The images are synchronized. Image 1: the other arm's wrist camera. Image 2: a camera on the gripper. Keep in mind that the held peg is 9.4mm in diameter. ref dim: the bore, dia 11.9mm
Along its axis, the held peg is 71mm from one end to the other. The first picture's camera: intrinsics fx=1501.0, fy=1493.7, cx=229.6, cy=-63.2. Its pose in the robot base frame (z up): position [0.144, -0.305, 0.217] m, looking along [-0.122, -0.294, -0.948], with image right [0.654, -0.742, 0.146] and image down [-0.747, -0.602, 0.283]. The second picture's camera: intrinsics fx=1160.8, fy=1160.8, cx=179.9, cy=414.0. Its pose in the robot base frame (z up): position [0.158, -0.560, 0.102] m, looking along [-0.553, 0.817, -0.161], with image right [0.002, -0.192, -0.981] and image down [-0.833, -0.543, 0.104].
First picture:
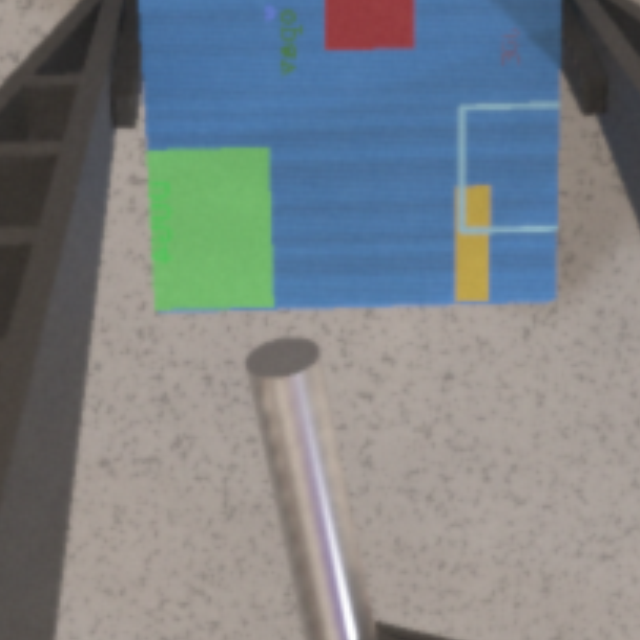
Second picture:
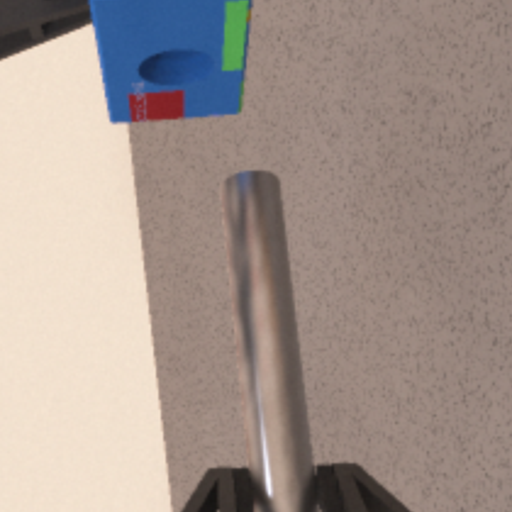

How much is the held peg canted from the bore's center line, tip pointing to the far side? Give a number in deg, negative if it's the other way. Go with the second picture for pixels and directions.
9
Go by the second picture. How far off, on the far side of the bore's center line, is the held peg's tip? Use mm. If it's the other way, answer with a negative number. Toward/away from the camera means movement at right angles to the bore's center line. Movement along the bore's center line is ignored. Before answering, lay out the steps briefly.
The second picture: tip at [250, 185], bore at [176, 68]
The first picture: tip at [282, 357], bore at [333, 261]
Let g be the gap along the axis, d the offset away from the second picture's camera, and s the offset to the right in the second picture
s ≈ 9.6 mm
In the second picture it looks 18.4 mm out along the axis: 0.9 g + 0.43 d - 0.01 s = 18.4
In the first picture it looks -6.5 mm across the axis (right is positive): -1.0 d = -6.5
Solving: g = 17.4 mm, d = 6.5 mm
Answer: 6.5
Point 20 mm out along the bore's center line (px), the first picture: [336, 419]
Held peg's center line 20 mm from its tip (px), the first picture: [311, 497]
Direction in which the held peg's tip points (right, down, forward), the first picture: [-0.19, -0.95, -0.24]
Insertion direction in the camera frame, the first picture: [-0.03, -0.97, -0.24]
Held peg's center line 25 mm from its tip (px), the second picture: [266, 334]
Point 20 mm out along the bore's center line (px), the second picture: [187, 193]
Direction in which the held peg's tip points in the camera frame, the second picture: [-0.08, -0.95, 0.31]
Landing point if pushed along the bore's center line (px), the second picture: [240, 80]
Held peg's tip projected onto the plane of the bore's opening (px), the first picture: [278, 225]
